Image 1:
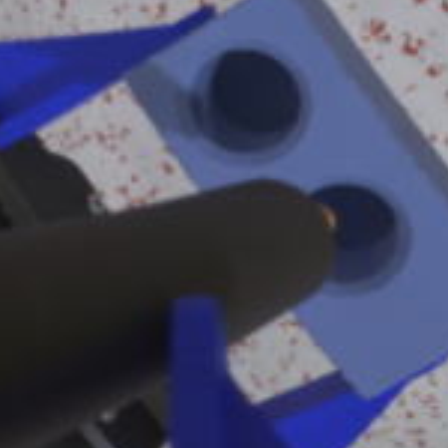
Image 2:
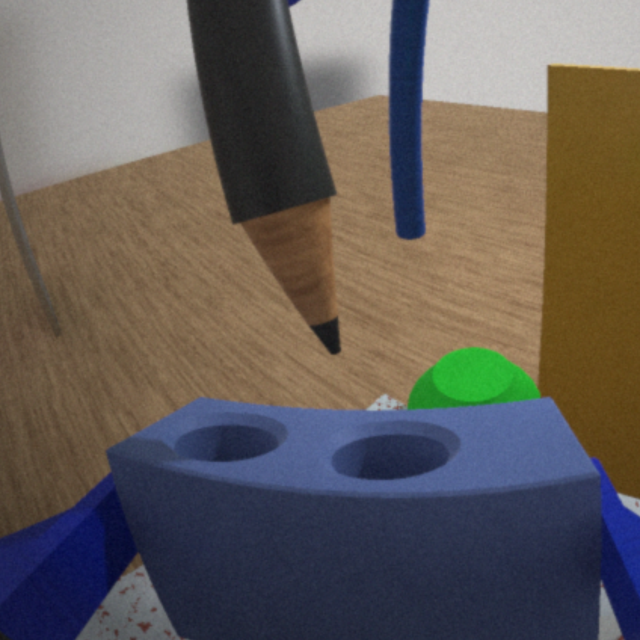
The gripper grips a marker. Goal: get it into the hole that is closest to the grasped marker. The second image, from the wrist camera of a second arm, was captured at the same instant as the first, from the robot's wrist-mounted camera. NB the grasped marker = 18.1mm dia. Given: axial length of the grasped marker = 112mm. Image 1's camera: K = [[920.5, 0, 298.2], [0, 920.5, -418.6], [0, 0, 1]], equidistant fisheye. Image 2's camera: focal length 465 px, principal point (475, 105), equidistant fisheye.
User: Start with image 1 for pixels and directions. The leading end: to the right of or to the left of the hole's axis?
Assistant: Left
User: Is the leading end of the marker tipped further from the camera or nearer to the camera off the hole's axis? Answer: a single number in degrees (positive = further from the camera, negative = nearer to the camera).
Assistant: 3
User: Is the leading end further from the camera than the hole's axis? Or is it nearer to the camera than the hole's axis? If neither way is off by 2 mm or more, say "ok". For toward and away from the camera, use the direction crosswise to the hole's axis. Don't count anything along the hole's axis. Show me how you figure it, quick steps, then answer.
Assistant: Image 1: leading end at (330, 215), hole at (342, 237)
Image 2: leading end at (336, 352), hole at (388, 446)
Let g be the gap along the axis, d the offset away from image 1's camera, and s the offset to the right in image 1
s ≈ -2.6 mm
In image 1 it looks -3.2 mm out along the axis: 0.31 g + 0.95 d + 0.02 s = -3.2
In image 2 it looks 16.5 mm out along the axis: 0.9 g - 0.36 d + 0.24 s = 16.5
Solving: g = 15.7 mm, d = -8.4 mm
So: Nearer
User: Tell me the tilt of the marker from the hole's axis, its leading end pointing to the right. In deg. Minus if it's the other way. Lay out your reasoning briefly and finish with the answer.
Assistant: Leading end at (330, 215)
50 mm back along its center line: (173, 282)
If it were straight, that would be at (296, 342)
The difference has a component of 135.2 px to the left
At about 10.05 px/mm, that's 135.2 / 10.05 = 13.5 mm
Its tail end leans asin(13.5 / 50) = 16° that way, so its leading end points to the right
So: 16
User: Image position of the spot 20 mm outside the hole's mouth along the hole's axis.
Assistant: (334, 275)
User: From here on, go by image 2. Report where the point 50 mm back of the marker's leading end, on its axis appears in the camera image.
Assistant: (248, 64)
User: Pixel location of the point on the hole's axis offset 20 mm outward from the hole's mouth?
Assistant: (374, 332)
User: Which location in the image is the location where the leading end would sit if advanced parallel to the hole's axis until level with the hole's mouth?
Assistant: (347, 436)
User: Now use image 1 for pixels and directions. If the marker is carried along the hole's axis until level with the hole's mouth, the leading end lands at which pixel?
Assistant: (336, 190)
